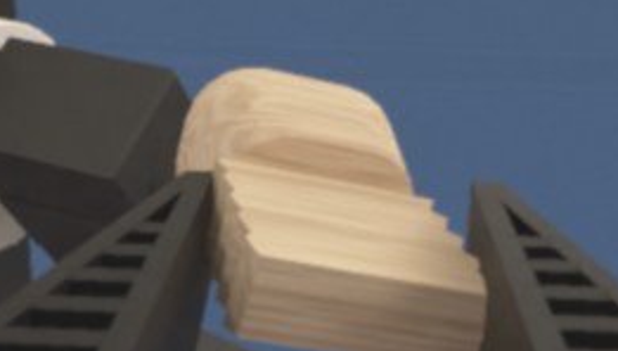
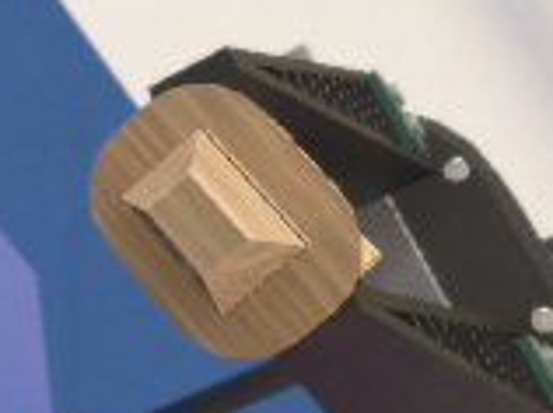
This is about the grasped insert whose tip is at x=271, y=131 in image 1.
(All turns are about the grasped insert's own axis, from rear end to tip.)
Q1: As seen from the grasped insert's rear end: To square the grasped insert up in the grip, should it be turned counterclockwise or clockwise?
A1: counterclockwise
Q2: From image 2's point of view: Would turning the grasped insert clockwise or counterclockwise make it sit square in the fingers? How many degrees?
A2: clockwise, 14°
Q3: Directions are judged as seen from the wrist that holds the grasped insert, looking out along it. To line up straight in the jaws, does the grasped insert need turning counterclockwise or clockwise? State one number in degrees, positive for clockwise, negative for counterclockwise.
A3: -14
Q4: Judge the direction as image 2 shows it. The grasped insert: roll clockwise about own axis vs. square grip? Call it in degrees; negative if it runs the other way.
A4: -14
